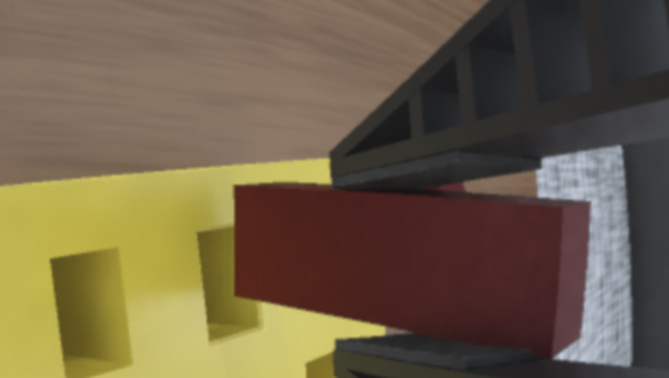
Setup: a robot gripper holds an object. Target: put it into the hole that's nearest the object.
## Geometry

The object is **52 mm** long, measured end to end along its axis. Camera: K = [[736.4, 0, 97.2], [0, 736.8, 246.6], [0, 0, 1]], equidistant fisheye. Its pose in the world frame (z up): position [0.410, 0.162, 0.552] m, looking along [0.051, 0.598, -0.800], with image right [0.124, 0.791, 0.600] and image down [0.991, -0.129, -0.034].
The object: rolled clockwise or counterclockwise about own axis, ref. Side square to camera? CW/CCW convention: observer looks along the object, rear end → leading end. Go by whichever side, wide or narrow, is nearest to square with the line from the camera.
counterclockwise
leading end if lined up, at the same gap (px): [265, 281]
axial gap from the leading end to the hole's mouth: 7.4 mm
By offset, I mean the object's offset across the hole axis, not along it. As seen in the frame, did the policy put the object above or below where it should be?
Above
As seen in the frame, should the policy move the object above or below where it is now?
Below
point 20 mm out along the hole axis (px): [328, 281]
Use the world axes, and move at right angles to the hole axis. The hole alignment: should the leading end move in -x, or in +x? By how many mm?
+x, 7.2 mm
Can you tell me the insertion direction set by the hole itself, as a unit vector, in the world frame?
[0.00, 0.00, -1.00]
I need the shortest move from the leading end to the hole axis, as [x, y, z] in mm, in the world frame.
[7.2, 0.2, 0.0]
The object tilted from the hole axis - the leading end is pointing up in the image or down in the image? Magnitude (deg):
up, 7.6 degrees
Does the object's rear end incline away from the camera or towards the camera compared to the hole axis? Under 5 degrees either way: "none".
none
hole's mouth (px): [231, 281]
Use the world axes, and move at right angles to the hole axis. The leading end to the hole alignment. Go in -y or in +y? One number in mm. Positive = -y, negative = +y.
-0.2
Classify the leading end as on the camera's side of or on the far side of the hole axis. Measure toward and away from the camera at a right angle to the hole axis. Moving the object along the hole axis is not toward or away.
camera's side
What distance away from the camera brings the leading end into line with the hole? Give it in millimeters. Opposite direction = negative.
1.1
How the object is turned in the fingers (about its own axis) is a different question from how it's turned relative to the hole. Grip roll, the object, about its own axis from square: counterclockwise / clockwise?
counterclockwise
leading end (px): [259, 237]
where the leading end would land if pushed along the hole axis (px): [226, 239]
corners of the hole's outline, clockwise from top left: [199, 232], [250, 223], [261, 326], [211, 342]
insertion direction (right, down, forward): [-0.60, 0.03, 0.80]
